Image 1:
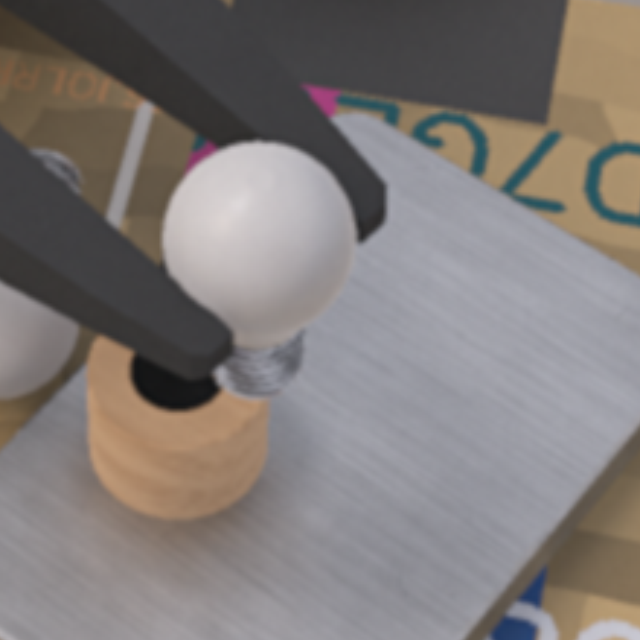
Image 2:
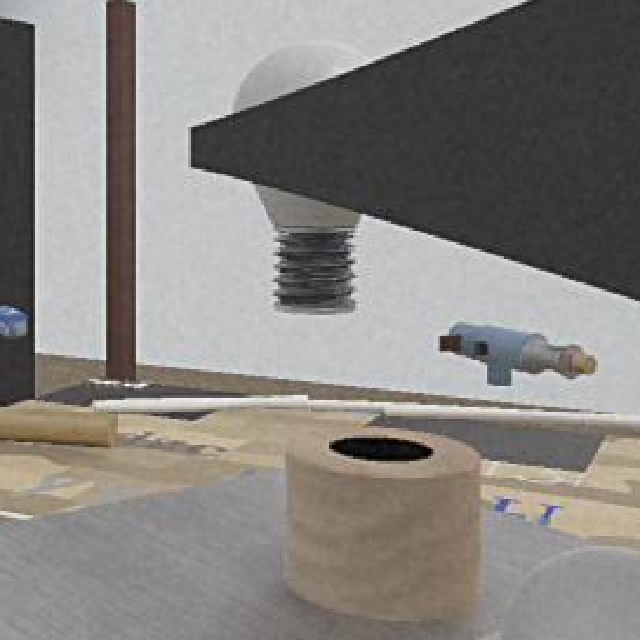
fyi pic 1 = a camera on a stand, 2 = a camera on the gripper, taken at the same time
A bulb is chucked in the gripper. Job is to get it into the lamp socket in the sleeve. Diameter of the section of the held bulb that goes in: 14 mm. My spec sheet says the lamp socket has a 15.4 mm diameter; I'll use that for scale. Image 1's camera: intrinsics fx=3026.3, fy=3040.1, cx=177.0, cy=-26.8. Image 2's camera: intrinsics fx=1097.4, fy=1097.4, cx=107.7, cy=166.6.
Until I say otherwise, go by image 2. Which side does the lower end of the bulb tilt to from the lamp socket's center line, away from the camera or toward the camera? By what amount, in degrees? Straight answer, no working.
0 deg
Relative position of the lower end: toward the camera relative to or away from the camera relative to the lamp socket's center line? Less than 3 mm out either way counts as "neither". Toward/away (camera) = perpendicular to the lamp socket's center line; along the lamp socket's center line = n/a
away
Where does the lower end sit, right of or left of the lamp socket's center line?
left
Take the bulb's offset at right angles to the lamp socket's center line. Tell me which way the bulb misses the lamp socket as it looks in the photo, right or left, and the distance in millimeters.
Left, 10 millimeters
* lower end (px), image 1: [255, 363]
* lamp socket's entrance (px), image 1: [178, 370]
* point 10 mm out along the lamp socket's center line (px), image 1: [178, 333]
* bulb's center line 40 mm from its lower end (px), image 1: [260, 197]
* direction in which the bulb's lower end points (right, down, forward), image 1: [0.00, 0.66, 0.75]
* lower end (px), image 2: [314, 309]
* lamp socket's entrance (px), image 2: [380, 448]
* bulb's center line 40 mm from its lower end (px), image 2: [314, 65]
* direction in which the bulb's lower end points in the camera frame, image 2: [0.00, 1.00, 0.00]
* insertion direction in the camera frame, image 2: [0.00, 1.00, 0.00]
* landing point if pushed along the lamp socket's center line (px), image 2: [314, 425]
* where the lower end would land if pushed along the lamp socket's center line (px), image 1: [253, 434]
